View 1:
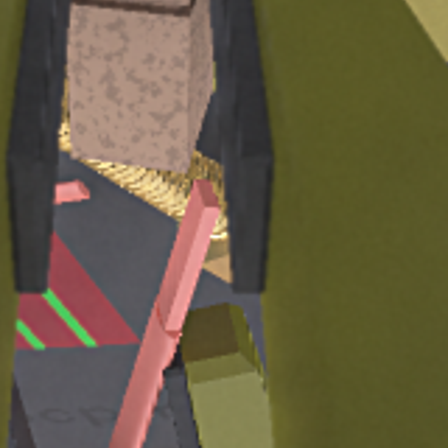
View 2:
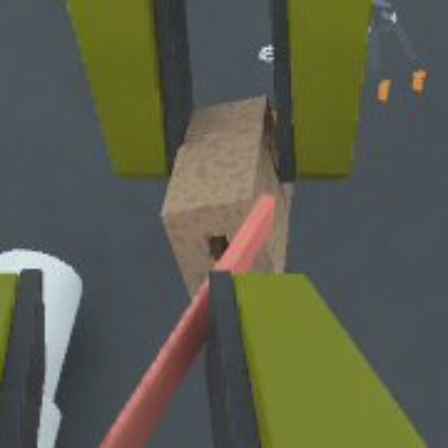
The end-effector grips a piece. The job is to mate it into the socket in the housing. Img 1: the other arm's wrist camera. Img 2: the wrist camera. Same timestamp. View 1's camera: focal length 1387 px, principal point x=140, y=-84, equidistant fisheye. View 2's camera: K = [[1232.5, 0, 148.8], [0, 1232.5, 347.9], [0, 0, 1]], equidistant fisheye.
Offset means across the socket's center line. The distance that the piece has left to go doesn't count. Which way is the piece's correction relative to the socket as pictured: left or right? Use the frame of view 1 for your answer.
Left
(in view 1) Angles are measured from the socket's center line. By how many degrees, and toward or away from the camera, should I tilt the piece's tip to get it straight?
3 degrees, toward the camera.
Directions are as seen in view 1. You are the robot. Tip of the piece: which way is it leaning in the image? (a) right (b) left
a
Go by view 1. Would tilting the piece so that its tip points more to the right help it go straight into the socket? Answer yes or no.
no
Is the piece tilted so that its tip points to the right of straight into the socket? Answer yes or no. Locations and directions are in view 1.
yes
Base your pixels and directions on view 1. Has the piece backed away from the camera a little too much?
No
